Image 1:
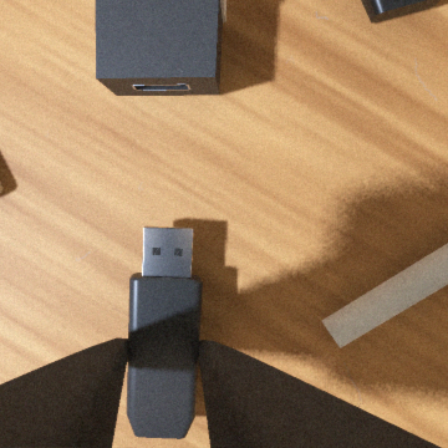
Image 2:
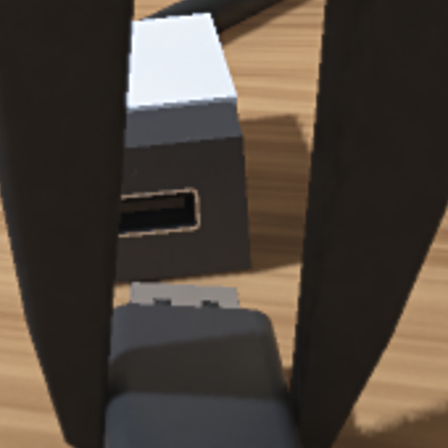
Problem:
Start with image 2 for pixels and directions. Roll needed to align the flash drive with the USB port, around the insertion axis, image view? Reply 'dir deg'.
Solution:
ccw 9
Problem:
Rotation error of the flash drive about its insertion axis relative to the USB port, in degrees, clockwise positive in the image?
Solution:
+9
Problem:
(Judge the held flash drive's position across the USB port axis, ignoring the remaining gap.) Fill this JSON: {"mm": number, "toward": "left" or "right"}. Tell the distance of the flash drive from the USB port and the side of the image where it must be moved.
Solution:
{"mm": 2.6, "toward": "left"}
